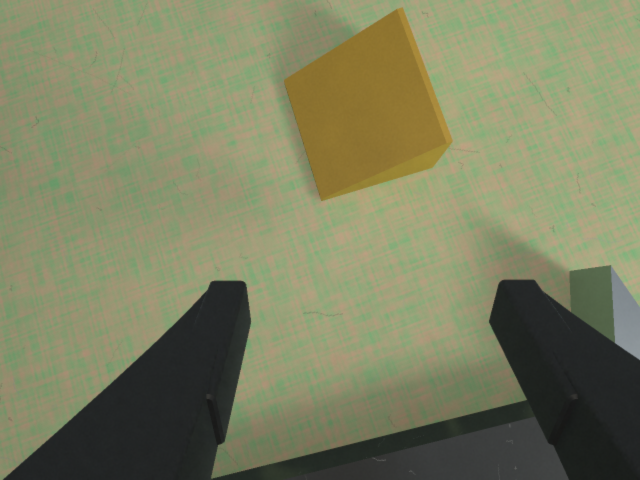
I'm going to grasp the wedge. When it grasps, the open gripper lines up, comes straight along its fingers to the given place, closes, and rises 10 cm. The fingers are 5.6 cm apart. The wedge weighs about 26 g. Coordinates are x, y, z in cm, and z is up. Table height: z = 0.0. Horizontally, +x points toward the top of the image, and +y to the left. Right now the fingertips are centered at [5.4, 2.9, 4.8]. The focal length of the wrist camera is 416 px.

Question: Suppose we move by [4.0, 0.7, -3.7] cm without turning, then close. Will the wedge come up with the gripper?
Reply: No.

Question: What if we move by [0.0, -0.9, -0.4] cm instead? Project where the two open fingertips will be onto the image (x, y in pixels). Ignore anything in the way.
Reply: [290, 303] and [525, 302]

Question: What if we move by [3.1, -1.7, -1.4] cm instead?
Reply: [322, 188] and [526, 186]

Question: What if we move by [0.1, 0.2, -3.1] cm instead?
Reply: [262, 301] and [446, 300]
